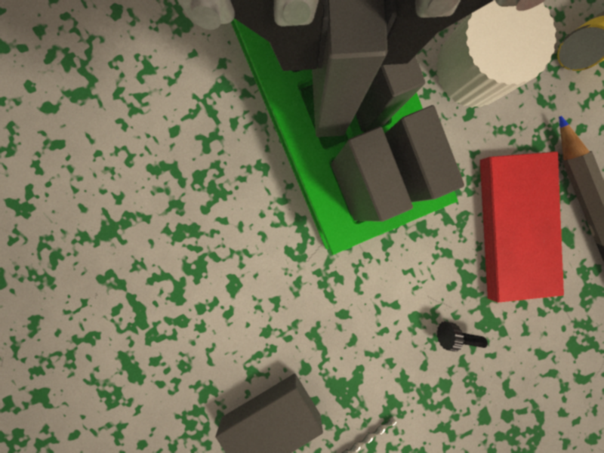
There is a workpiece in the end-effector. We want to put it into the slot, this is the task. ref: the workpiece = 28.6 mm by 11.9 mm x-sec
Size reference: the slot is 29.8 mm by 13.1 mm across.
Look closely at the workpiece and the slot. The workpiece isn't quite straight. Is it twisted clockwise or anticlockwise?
clockwise

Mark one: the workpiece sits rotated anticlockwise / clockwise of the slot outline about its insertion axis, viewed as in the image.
clockwise

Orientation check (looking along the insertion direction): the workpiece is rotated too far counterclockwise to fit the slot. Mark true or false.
False

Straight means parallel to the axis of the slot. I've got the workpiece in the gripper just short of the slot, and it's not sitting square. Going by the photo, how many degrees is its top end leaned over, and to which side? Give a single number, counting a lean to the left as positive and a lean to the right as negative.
3°

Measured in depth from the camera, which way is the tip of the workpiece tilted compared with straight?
Away from the camera

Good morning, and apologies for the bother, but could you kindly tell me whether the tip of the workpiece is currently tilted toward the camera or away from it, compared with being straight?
Away
